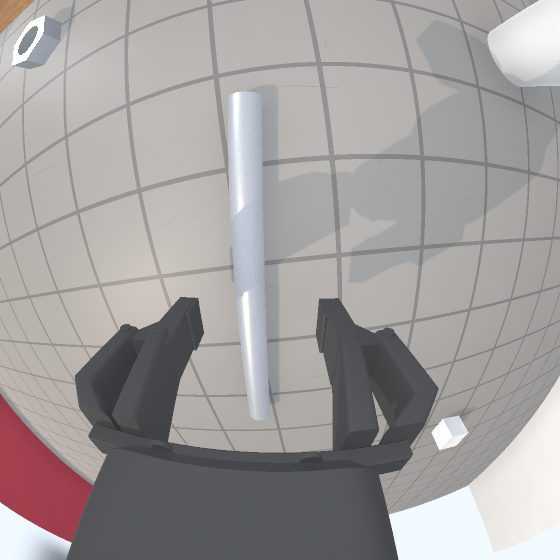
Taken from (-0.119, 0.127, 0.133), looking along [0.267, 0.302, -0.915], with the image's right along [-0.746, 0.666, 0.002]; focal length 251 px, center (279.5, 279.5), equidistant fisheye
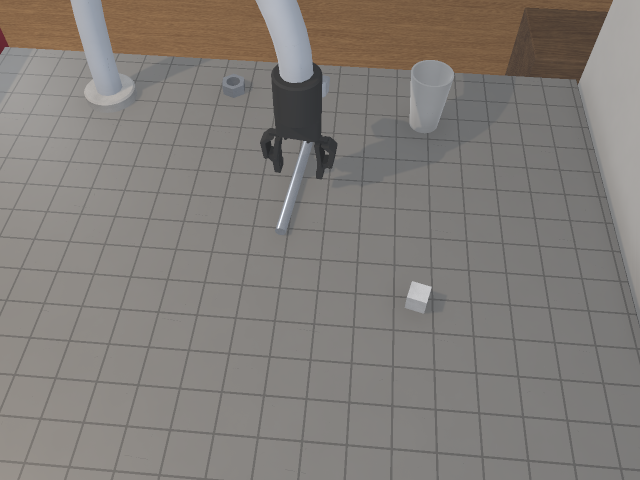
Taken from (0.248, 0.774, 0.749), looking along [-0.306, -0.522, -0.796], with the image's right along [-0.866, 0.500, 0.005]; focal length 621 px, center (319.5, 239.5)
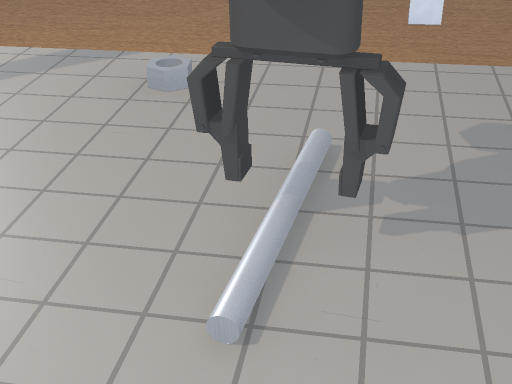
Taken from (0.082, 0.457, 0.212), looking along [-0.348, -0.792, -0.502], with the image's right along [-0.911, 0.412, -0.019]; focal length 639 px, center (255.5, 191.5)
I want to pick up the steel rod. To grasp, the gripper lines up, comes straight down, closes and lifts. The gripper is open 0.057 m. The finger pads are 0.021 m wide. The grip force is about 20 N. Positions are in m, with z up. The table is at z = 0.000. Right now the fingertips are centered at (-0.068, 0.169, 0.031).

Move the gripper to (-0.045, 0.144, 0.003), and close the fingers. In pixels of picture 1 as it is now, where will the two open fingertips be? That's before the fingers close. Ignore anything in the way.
(161, 287) and (251, 287)

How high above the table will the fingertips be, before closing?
0.003 m

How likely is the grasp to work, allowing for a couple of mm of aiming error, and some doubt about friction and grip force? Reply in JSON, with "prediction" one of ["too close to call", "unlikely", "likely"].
{"prediction": "unlikely"}
